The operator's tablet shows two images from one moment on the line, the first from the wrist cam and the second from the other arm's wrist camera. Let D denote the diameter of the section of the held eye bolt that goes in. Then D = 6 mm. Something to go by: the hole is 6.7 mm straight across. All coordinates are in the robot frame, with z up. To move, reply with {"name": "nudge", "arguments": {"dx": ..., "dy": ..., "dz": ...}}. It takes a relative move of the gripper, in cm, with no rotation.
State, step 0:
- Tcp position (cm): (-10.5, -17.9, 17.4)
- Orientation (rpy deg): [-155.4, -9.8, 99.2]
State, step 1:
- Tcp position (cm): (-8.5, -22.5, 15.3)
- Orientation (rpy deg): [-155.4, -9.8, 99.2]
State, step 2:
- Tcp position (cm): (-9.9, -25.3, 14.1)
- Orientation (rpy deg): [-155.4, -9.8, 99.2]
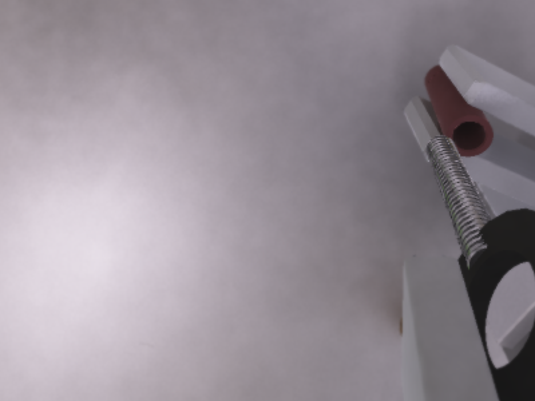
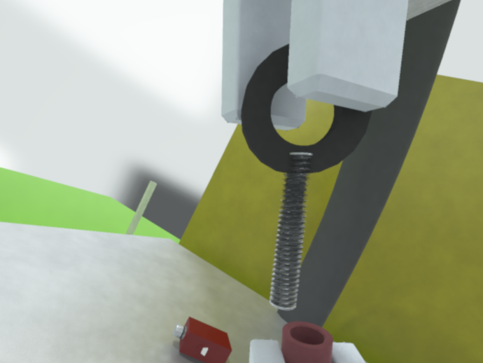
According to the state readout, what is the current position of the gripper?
(-9.9, -25.3, 14.1)
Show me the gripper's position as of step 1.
(-8.5, -22.5, 15.3)
